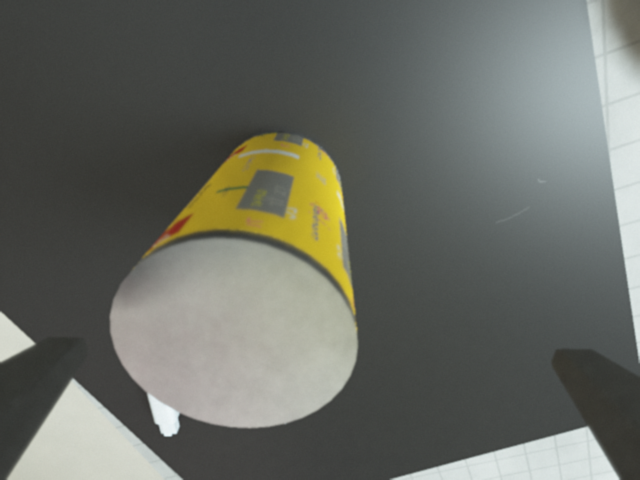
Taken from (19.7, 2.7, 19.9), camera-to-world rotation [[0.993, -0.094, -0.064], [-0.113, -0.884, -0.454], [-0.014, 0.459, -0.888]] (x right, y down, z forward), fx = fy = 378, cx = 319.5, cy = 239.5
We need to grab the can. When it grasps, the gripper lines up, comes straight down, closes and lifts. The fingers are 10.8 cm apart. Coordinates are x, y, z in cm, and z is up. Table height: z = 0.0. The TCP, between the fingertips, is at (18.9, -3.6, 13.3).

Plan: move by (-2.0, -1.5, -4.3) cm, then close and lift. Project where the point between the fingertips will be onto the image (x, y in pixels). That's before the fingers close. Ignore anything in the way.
(269, 301)

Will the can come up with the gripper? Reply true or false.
true

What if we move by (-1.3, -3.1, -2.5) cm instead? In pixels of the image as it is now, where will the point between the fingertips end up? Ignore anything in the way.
(292, 369)

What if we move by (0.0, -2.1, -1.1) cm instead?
(328, 376)

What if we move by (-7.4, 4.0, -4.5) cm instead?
(61, 161)
